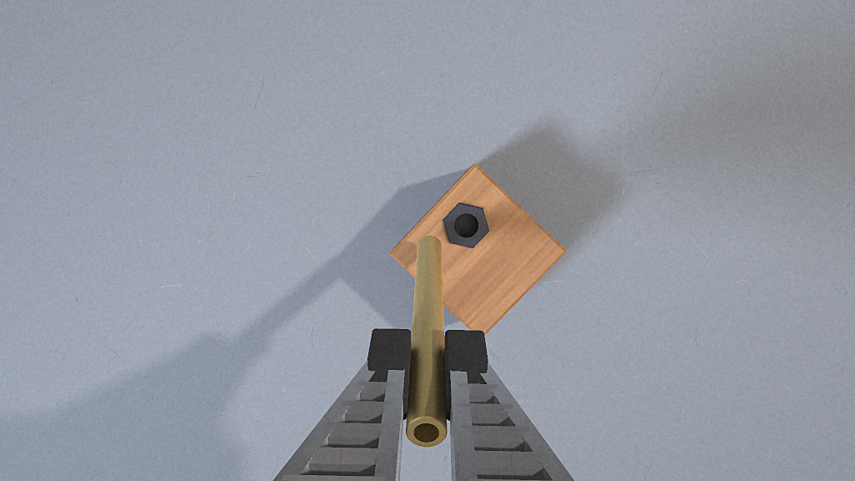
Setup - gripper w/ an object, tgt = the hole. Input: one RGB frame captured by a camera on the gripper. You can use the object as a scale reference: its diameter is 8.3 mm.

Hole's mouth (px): (466, 225)
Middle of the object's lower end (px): (429, 246)
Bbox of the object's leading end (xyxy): [417, 235, 441, 257]
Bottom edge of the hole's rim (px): (466, 237)
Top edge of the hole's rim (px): (466, 213)
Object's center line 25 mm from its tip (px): (428, 284)
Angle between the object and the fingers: 0.0°
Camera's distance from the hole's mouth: 19.0 cm
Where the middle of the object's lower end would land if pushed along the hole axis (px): (429, 244)

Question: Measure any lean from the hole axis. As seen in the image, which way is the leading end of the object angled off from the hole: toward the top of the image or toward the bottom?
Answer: top

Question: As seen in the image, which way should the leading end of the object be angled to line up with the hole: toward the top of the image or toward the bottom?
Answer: bottom

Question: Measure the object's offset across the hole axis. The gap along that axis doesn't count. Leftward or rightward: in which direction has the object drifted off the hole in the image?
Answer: Leftward

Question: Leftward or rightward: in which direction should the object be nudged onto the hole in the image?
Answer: Rightward

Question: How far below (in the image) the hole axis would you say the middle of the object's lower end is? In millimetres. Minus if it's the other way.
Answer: 6.6

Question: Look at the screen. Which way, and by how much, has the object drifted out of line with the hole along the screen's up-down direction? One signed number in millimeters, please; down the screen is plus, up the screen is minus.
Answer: +6.6 mm
